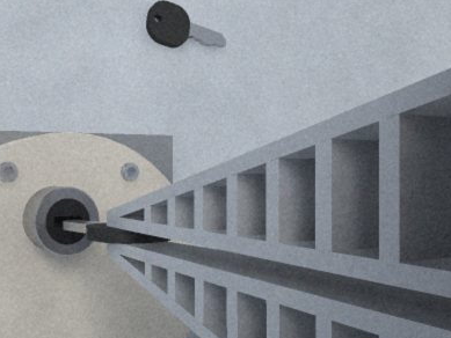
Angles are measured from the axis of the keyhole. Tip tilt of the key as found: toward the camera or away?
As found, the tip is tilted 11° toward the camera.
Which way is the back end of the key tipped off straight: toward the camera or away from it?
The back end is tipped away from the camera.
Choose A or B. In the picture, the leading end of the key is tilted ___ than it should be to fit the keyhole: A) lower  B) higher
A
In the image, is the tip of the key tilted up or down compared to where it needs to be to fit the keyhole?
down
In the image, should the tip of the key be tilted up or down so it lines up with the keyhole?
up
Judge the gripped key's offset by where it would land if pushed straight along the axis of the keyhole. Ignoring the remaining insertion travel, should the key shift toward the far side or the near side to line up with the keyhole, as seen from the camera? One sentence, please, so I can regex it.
It should shift toward the near side.
